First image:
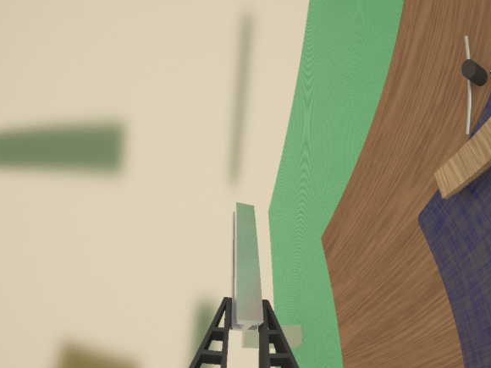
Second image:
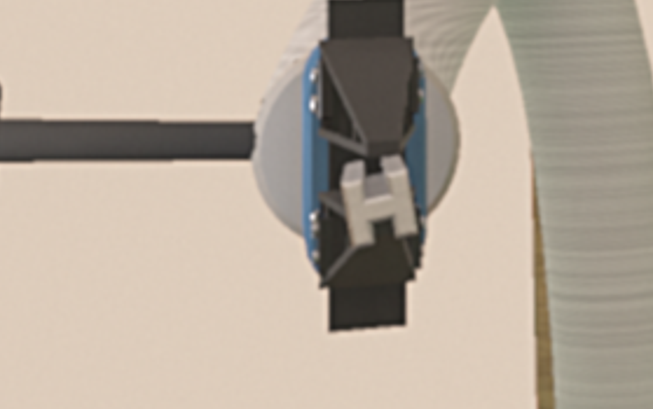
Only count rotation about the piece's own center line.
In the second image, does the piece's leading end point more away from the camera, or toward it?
toward
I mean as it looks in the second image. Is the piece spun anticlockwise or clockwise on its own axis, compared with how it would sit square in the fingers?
anticlockwise
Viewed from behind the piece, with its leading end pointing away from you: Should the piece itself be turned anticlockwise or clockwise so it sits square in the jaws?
anticlockwise
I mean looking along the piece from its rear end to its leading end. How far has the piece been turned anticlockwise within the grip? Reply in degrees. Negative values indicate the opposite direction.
-9.6
